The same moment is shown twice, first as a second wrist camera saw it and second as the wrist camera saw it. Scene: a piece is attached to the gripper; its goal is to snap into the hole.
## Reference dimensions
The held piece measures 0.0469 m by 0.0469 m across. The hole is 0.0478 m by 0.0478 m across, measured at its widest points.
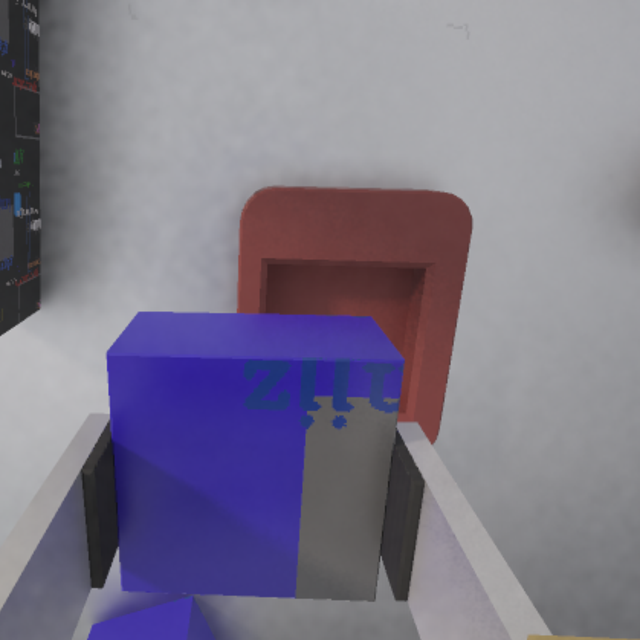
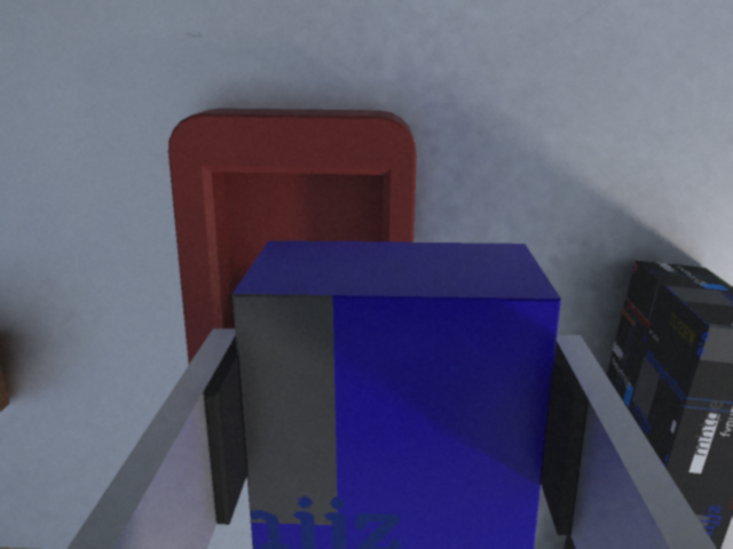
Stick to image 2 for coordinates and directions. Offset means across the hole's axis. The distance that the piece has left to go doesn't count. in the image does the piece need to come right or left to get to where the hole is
left
